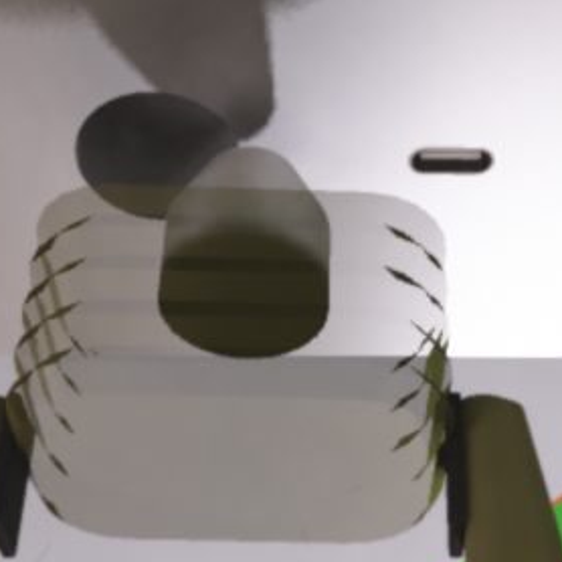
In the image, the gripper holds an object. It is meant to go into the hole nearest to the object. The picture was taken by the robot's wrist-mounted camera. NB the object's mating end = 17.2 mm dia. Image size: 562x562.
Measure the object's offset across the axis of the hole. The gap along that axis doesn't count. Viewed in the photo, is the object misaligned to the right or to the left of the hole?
Right
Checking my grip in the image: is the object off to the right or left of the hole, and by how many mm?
Right, 10.1 mm
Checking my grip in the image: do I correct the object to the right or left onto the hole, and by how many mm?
Left, 10.1 mm
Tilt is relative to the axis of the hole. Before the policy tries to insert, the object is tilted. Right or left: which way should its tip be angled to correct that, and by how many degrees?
Left, 2 degrees
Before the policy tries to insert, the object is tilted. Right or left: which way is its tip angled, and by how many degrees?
Right, 2 degrees
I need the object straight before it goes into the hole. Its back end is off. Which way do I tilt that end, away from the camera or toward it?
Toward the camera.
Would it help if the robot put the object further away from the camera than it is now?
Yes
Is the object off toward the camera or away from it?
toward
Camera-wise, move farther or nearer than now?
Farther
